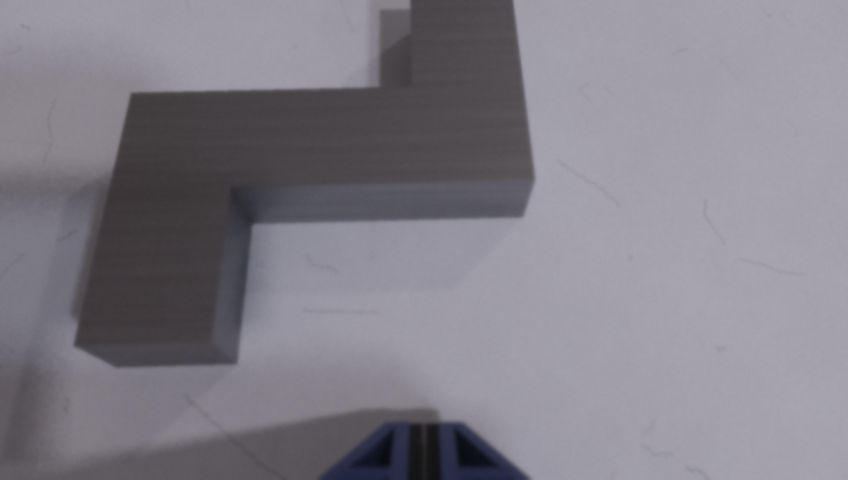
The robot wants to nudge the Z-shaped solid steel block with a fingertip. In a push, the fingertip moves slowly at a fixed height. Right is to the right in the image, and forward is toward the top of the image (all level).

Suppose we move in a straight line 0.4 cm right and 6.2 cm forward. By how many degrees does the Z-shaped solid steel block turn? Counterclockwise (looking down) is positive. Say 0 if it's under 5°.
20

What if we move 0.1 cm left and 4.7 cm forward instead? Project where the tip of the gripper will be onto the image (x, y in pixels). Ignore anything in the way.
(418, 199)

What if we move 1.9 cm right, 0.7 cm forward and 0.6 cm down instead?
(530, 407)

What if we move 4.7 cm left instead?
(151, 441)

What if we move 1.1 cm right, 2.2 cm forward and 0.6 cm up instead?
(484, 306)
